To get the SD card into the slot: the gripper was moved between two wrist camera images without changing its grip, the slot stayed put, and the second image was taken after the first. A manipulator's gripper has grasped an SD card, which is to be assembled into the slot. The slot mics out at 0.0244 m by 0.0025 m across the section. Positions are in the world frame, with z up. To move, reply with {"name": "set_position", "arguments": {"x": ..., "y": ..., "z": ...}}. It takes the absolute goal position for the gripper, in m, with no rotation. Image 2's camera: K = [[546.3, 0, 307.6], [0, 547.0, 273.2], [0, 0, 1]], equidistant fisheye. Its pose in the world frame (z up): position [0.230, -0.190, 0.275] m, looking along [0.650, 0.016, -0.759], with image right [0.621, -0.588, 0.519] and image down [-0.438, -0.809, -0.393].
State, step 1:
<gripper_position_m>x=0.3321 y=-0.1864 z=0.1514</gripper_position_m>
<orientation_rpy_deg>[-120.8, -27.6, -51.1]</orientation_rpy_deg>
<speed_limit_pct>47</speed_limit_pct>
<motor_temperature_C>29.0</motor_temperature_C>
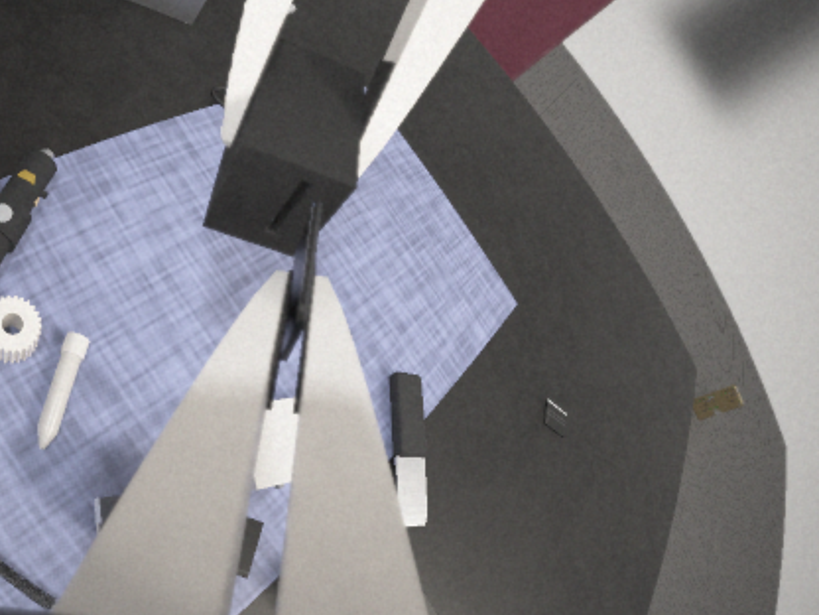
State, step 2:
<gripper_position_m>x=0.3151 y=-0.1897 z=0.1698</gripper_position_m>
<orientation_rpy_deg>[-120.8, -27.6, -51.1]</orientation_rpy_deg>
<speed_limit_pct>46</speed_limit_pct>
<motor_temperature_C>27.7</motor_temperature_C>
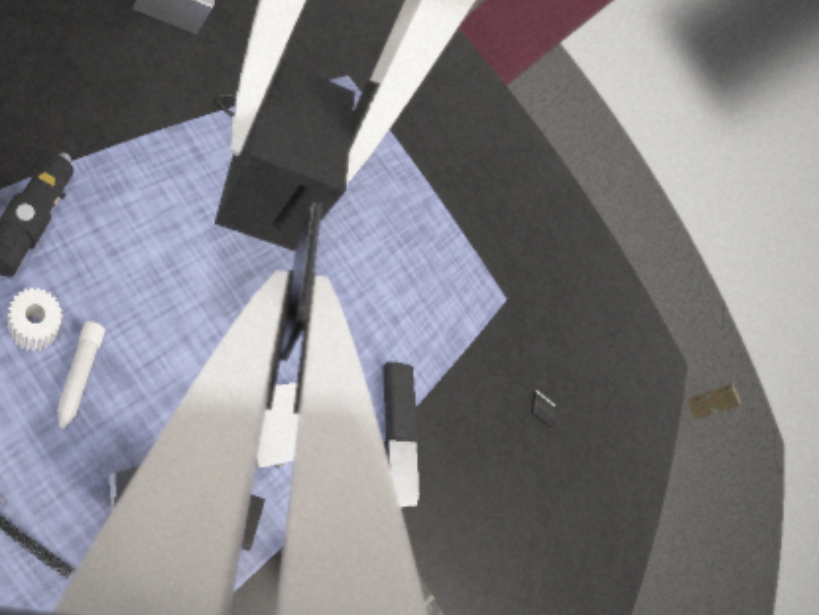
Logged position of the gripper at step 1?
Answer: x=0.3321 y=-0.1864 z=0.1514

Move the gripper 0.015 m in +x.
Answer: {"name": "set_position", "arguments": {"x": 0.3301, "y": -0.1897, "z": 0.1698}}
